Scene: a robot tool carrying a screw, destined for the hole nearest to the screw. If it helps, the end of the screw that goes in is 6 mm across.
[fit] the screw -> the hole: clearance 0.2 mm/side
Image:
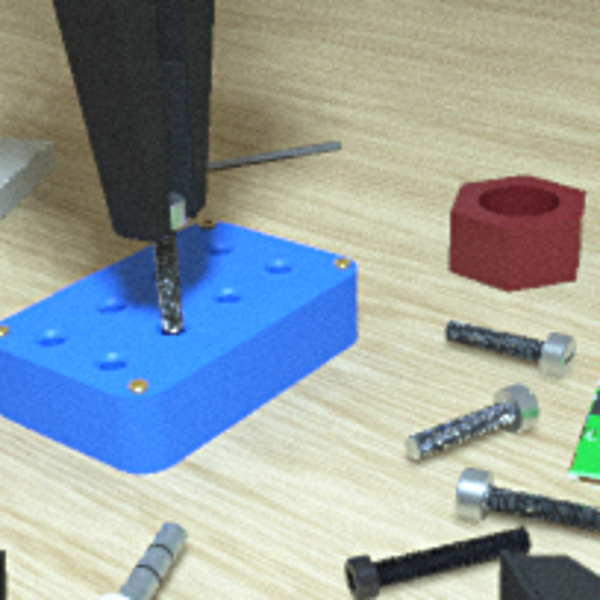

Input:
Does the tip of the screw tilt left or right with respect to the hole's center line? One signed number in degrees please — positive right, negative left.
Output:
0
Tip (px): (172,326)
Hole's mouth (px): (172,327)
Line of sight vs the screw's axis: 63°
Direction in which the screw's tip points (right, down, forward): [0.05, 0.86, 0.51]
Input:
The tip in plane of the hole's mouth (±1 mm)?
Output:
Yes
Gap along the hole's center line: 0.000 m
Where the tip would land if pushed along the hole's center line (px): (172,327)
